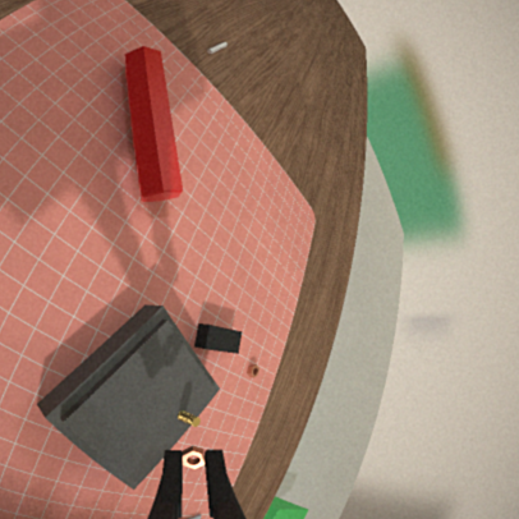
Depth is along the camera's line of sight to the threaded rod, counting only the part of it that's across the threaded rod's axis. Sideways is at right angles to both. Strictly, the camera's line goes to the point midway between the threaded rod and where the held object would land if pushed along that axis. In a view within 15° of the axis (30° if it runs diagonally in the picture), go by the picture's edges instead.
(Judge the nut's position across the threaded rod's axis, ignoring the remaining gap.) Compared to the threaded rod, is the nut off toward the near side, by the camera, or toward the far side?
Toward the near side, 11.5 mm.
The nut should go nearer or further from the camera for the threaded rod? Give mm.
Further, 11.5 mm.
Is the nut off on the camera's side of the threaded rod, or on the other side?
the camera's side
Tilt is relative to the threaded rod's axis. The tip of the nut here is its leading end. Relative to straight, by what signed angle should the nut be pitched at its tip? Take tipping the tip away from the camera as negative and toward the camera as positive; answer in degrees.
+27°
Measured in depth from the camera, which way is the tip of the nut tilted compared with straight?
Away from the camera
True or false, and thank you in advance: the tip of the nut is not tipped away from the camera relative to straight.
False
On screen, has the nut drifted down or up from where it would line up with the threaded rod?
Down
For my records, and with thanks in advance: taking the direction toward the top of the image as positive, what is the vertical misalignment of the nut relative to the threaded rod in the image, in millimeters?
-15.5 mm
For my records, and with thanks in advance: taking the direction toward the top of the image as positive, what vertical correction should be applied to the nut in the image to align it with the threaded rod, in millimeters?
+15.5 mm
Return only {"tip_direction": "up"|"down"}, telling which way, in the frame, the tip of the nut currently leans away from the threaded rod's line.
{"tip_direction": "up"}
